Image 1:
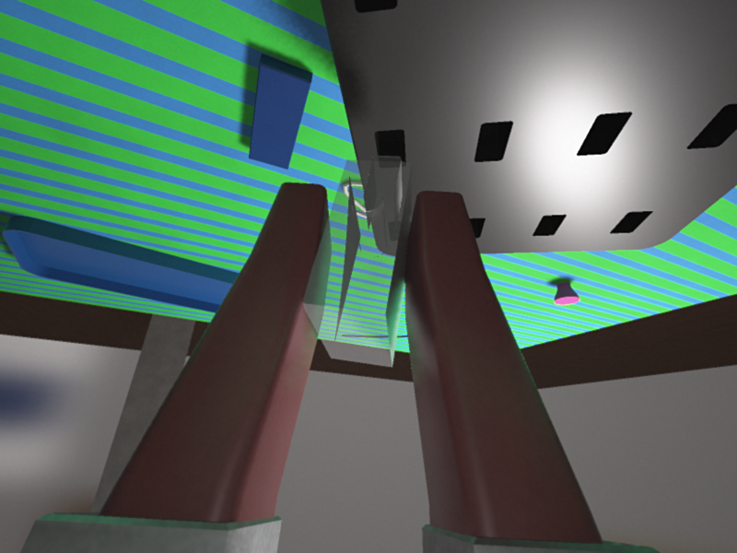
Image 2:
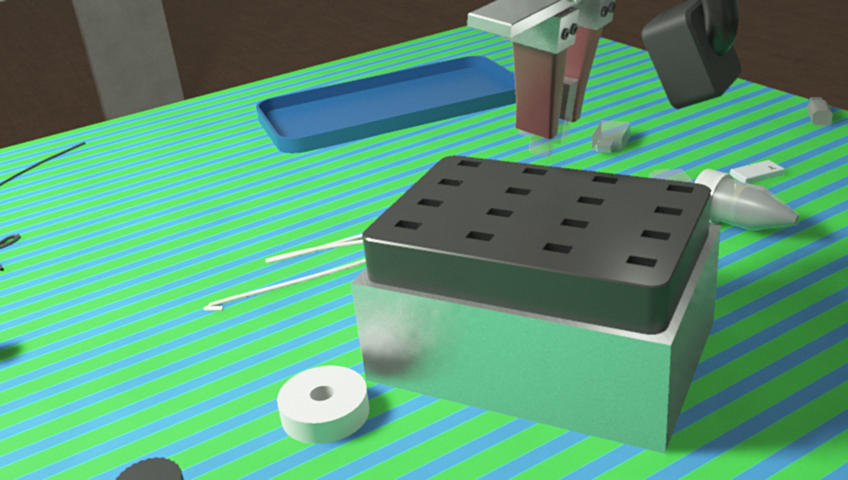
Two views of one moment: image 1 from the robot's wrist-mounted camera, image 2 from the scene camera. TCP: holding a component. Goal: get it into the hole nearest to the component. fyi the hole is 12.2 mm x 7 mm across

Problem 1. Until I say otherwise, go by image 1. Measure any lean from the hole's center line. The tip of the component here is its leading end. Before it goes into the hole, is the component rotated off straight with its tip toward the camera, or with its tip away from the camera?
It's rotated with its tip away from the camera.
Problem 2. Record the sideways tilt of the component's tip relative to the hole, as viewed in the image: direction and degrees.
Right, 8°
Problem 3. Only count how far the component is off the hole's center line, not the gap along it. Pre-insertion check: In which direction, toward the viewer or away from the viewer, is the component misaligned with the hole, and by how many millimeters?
Toward the viewer, 3.5 mm
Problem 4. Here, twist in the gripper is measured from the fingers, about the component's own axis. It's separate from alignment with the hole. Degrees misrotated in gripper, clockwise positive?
-8°
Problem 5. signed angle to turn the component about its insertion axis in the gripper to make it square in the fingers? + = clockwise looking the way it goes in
+8°
